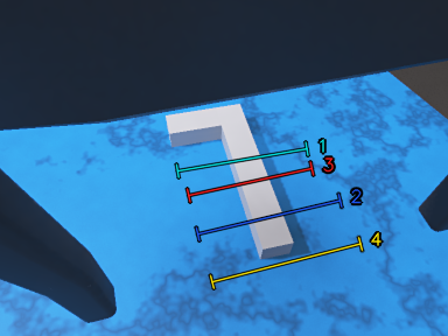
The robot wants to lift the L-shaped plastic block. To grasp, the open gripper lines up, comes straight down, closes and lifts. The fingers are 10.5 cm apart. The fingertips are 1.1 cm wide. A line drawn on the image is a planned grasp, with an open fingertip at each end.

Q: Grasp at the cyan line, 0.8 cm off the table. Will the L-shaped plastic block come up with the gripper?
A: Yes
